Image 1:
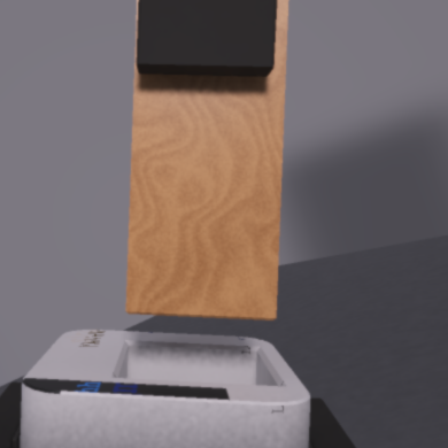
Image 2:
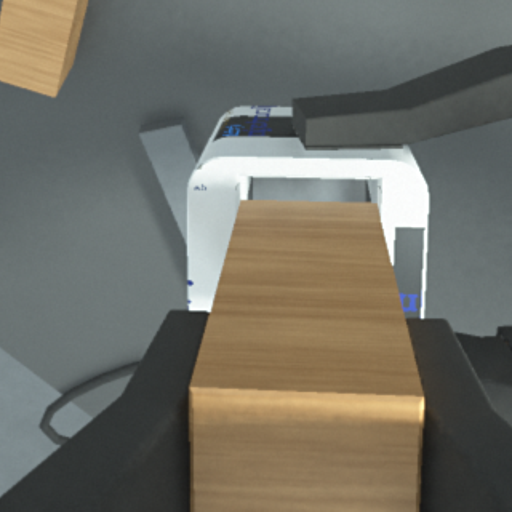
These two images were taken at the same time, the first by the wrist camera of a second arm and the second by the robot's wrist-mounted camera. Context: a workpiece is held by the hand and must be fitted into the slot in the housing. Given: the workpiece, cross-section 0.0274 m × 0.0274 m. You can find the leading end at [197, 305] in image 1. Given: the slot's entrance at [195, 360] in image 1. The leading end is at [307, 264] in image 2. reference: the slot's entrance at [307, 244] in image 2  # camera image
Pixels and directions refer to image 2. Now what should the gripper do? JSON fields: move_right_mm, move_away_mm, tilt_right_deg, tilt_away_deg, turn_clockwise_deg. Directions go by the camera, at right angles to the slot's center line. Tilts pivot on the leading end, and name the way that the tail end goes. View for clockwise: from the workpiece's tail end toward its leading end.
{"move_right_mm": 0.0, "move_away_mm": 0.0, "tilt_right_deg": 0, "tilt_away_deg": 0, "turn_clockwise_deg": 0}
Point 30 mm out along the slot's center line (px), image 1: [200, 214]
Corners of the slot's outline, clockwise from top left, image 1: [128, 341], [257, 347], [281, 384], [116, 376]
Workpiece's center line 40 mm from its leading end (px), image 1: [204, 111]
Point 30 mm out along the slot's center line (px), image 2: [307, 305]
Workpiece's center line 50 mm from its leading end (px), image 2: [305, 400]
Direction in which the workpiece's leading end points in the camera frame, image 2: [0.07, -0.17, 0.98]
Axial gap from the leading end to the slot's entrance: 11 mm
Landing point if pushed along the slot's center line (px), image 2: [307, 244]
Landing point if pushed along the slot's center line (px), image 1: [195, 360]
